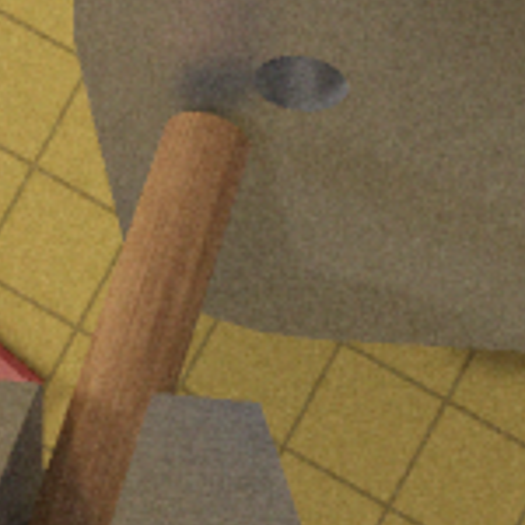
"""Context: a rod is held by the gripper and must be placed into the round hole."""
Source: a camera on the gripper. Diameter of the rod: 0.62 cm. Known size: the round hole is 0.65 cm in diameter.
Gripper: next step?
Swing the rod's tail end 8° right, pivoting on its tip. Shift the rod 5.7 mm right and 4.8 mm to the near side. Then slide it straight in.
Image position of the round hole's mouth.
(300, 83)
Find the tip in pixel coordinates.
(208, 138)
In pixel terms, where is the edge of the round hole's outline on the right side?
(347, 90)
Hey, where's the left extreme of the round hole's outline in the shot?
(253, 77)
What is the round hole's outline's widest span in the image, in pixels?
95 px
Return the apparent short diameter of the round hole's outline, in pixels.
54 px
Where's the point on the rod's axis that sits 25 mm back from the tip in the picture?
(99, 466)
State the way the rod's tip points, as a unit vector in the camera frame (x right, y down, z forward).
[0.23, -0.77, 0.60]
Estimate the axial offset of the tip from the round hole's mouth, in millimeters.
2.3 mm
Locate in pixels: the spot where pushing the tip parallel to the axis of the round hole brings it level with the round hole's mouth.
(212, 111)
